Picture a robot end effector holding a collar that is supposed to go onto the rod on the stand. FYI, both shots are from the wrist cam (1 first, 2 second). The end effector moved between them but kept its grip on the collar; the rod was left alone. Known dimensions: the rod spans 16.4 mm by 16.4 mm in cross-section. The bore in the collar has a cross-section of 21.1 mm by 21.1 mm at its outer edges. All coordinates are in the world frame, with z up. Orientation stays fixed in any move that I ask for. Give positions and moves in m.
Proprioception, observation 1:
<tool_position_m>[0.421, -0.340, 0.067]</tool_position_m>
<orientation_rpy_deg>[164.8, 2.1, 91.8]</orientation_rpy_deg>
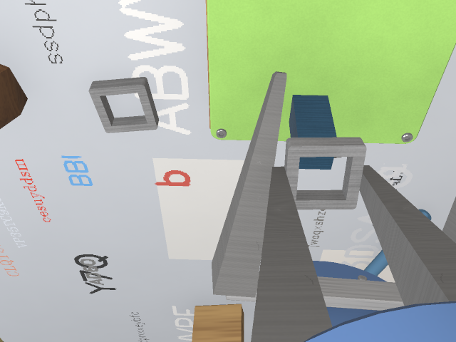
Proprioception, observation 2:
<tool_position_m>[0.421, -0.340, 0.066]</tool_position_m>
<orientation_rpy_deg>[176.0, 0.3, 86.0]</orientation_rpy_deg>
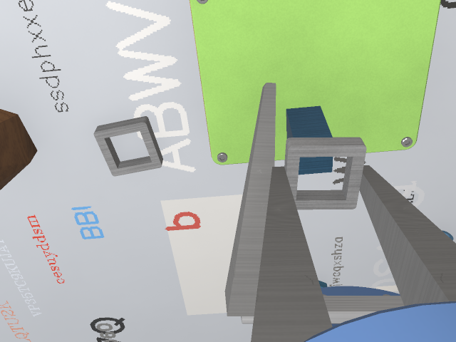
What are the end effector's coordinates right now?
[0.421, -0.340, 0.066]
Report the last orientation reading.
[176.0, 0.3, 86.0]
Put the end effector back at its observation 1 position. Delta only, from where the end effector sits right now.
[0.000, 0.000, 0.001]
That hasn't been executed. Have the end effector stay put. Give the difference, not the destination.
[0.000, 0.000, 0.000]
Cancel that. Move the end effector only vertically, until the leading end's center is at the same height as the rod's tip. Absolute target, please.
[0.421, -0.340, 0.061]
